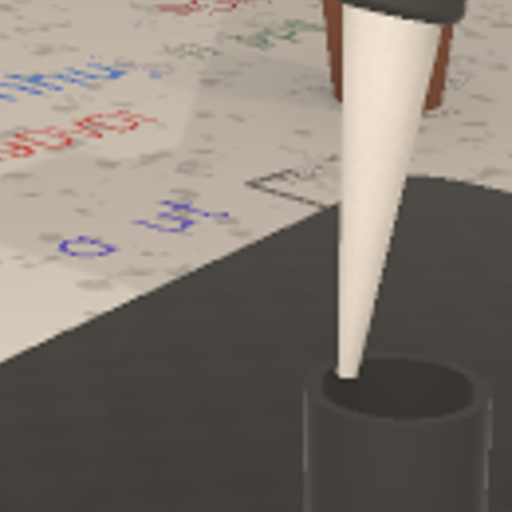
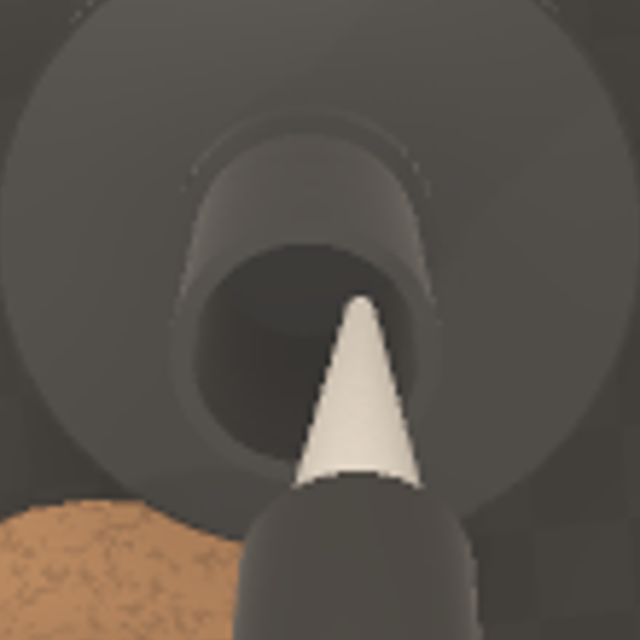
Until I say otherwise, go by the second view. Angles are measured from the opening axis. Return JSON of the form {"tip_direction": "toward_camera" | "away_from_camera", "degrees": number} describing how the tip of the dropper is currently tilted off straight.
{"tip_direction": "toward_camera", "degrees": 10}
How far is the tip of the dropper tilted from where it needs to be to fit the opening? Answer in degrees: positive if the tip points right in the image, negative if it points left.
+2°
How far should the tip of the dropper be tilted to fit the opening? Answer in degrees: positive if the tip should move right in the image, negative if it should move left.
-2°
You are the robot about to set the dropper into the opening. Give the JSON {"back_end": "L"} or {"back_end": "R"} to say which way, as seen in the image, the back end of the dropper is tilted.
{"back_end": "L"}
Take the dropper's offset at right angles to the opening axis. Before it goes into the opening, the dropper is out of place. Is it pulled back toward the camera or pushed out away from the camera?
Pulled back
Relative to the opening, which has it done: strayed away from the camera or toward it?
toward
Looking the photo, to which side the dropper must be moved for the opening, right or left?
Left
